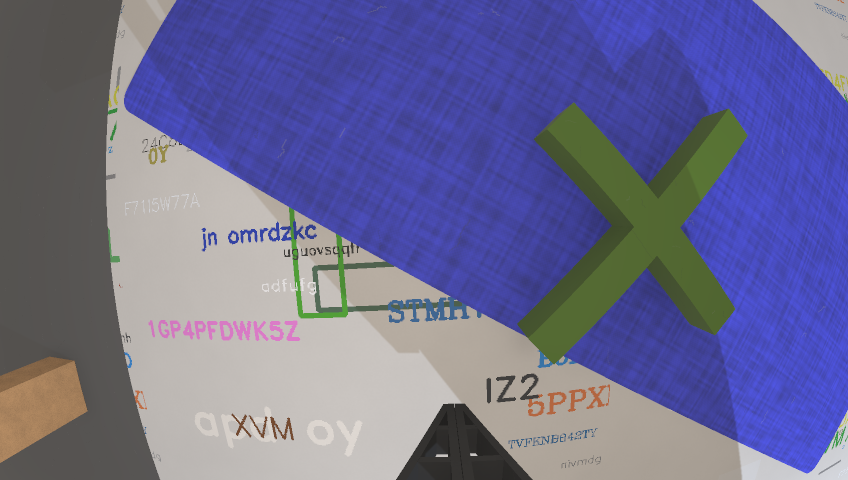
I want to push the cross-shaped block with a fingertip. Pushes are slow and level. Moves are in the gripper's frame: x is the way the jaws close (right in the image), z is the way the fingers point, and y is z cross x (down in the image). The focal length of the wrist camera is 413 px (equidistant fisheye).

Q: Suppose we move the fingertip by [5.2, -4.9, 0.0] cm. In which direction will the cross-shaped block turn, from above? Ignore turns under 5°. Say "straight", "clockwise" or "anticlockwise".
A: straight

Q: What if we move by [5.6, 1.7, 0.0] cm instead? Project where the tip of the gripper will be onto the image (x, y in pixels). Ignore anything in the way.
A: [593, 442]

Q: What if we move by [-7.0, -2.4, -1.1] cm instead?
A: [249, 357]

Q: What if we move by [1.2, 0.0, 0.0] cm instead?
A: [487, 412]

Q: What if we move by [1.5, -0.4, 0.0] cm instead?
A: [494, 402]
